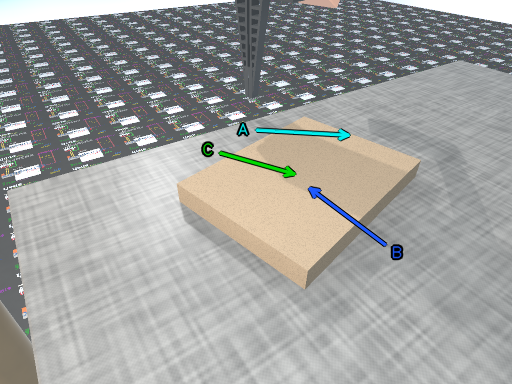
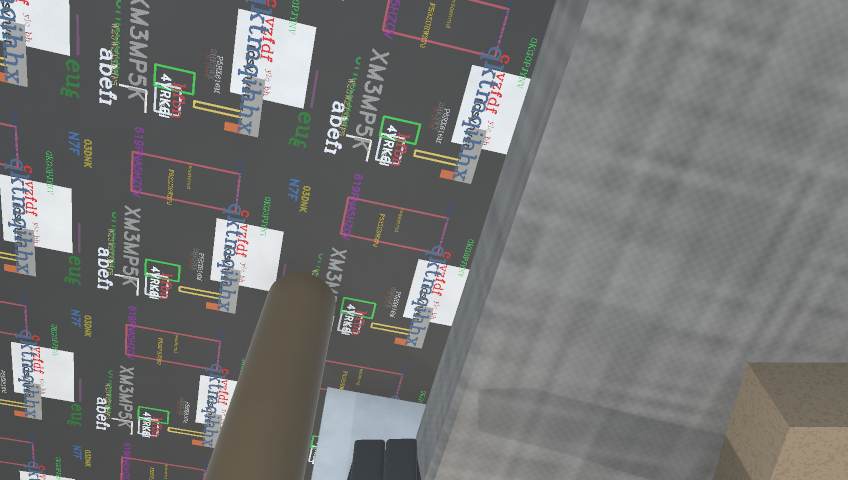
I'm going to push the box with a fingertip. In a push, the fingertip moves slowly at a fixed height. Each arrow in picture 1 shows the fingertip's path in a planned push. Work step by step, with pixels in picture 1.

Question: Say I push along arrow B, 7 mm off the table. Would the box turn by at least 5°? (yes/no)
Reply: Center of mass: [304, 180]
Path: [384, 244] to [310, 188]
Looking along the push, its line passes 1 mm left of the center of mass.
That leaves almost no lever to turn it.
Answer: no
